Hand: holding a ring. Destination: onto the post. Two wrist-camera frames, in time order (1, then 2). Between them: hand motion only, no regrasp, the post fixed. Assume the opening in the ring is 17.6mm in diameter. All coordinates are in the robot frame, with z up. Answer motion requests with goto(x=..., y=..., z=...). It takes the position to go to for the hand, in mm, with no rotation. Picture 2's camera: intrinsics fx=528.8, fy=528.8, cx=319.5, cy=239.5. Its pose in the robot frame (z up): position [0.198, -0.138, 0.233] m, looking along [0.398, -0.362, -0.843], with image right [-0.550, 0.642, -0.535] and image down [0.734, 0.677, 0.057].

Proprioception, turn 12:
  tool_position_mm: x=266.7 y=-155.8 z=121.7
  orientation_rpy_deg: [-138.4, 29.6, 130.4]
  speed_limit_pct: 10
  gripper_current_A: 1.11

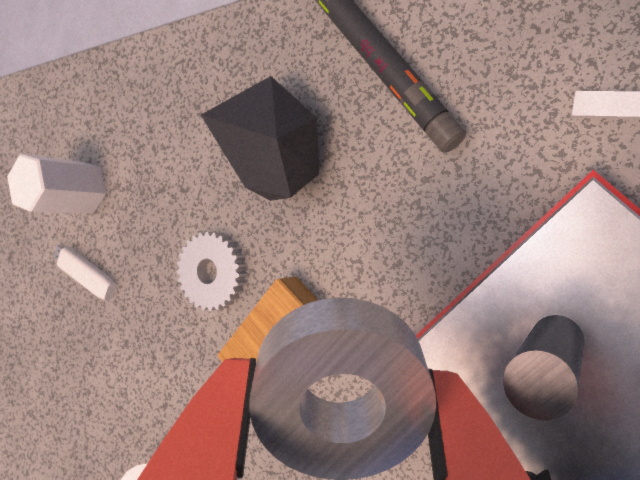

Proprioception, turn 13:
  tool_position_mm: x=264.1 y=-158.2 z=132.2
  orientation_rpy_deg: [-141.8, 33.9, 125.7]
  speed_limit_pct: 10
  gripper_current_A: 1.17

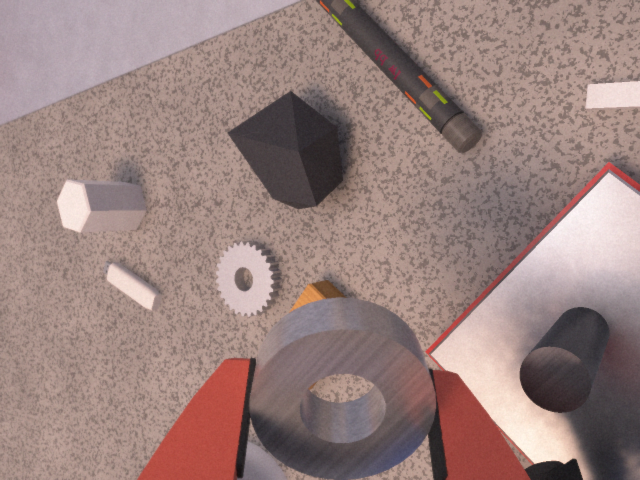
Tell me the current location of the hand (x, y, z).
x=264.1 y=-158.2 z=132.2

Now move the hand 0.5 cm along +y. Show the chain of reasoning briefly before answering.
Now at x=264.1 y=-158.2 z=132.2
Move by x=0.0 y=5.0 z=0.0
x: 264.1 + 0.0 = 264.1
y: -158.2 + 5.0 = -153.2
z: 132.2 + 0.0 = 132.2
Final answer: goto(x=264.1, y=-153.2, z=132.2)
